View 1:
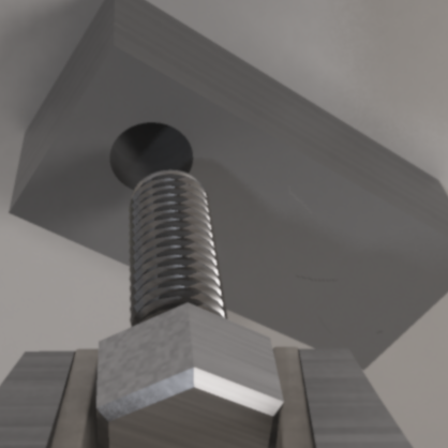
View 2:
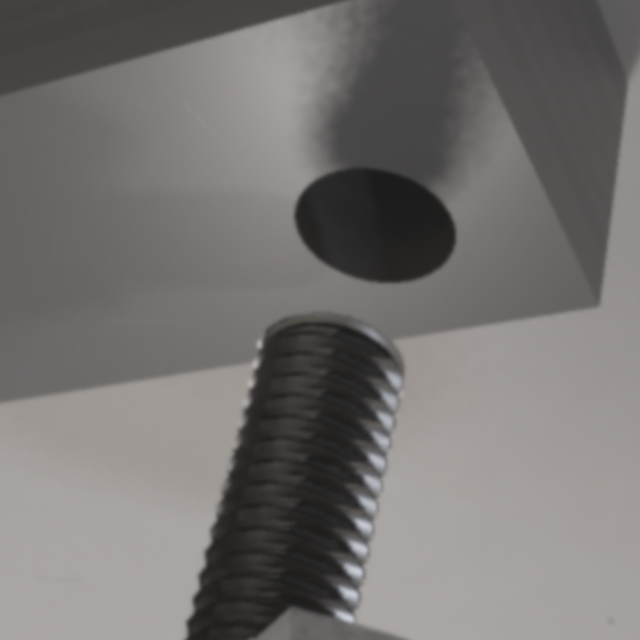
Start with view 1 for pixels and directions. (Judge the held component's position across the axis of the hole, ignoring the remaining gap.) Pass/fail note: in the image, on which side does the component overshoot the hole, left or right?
Right
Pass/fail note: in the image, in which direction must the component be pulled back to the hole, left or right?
Left
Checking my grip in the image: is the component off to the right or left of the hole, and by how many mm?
Right, 1.9 mm
